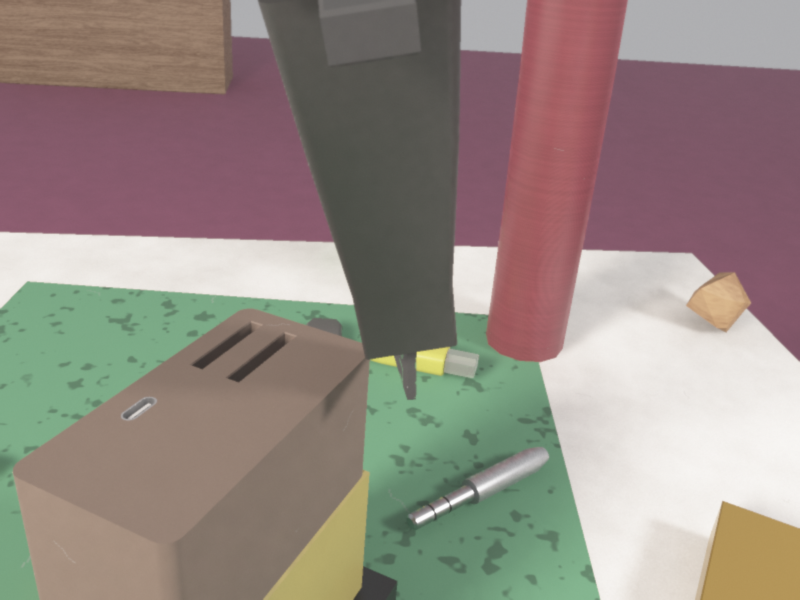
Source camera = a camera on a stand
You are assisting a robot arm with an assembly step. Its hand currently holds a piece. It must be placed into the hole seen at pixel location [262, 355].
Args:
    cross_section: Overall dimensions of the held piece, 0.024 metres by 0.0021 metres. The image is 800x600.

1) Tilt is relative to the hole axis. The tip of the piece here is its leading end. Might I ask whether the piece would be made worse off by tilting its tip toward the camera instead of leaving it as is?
Yes
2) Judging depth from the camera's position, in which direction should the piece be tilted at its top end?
Toward the camera's position
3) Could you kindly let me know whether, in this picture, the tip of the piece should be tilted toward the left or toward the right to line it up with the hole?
The tip should be tilted toward the left.
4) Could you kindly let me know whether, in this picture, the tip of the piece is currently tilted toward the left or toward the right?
The tip is tilted toward the right.
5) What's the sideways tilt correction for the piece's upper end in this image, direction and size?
Right, 4°
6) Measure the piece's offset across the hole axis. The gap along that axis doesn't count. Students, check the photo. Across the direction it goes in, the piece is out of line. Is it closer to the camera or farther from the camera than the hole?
Closer
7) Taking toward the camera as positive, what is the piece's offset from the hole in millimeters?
11.5 mm
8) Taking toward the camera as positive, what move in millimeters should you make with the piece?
-11.5 mm
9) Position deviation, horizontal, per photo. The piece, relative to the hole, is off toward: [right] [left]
Right
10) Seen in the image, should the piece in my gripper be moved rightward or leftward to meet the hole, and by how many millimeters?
Leftward, 34.8 mm
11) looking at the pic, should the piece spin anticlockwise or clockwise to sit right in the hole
clockwise
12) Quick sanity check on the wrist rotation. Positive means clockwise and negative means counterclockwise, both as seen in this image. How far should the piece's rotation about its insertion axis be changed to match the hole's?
35°
